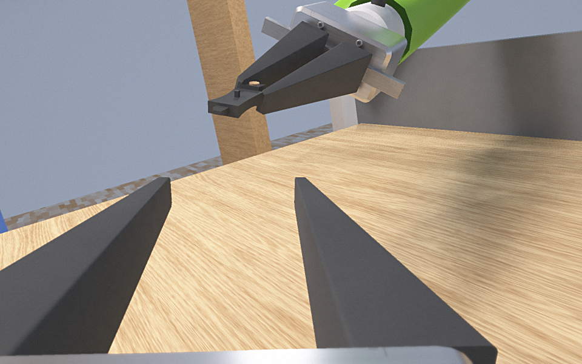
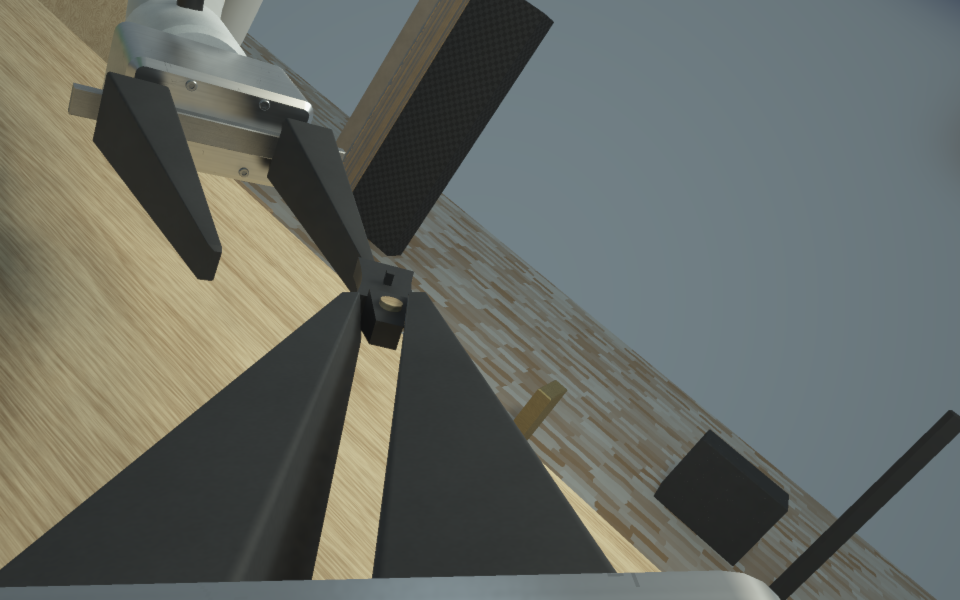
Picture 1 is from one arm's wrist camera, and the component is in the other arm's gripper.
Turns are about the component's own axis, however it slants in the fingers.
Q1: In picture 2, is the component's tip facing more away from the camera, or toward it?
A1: Away
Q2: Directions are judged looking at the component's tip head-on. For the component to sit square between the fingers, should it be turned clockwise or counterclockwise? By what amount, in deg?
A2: Clockwise, 16.7°
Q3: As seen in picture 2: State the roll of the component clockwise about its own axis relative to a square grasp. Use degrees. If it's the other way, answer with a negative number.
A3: +16.7
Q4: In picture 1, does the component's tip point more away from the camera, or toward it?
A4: Toward
